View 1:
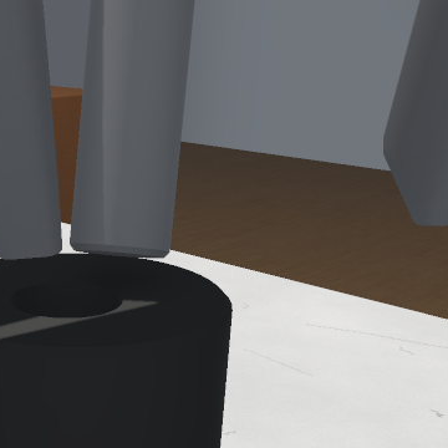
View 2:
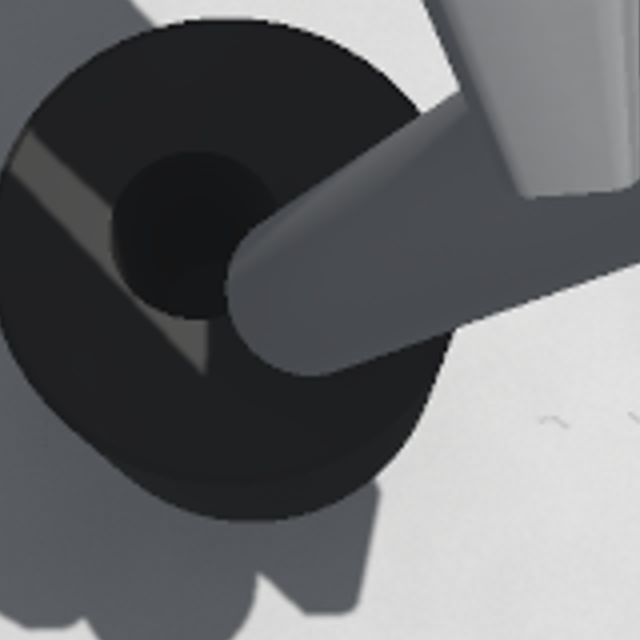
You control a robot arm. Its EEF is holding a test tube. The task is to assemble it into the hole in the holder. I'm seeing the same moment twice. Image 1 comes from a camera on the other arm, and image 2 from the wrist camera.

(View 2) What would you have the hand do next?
Swing the test tube's rear end 18° to the left, pivoting on its leading end. Move the test tube 11 mm to the left and 7 mm toward the top of the picture. Then guide it straight in.
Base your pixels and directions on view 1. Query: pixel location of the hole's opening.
(66, 299)
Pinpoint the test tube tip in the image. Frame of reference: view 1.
(118, 254)
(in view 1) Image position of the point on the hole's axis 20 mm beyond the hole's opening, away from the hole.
(67, 169)
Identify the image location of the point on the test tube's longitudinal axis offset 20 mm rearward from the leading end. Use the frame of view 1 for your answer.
(130, 130)
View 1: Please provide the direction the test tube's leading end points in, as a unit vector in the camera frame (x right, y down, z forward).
[-0.09, 0.99, 0.10]
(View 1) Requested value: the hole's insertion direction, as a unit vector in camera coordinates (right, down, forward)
[0.00, 0.92, 0.40]
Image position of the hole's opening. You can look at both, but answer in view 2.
(197, 235)
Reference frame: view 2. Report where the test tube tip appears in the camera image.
(304, 294)
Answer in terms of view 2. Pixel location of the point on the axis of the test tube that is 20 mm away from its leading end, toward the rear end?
(370, 261)
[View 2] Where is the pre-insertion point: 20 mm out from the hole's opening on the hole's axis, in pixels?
(181, 185)
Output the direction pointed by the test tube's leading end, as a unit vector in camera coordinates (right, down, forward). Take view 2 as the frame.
[-0.41, 0.08, 0.91]
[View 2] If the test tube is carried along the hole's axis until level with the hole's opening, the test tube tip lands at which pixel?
(305, 303)
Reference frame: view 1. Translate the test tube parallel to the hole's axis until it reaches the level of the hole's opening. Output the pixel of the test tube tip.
(118, 280)
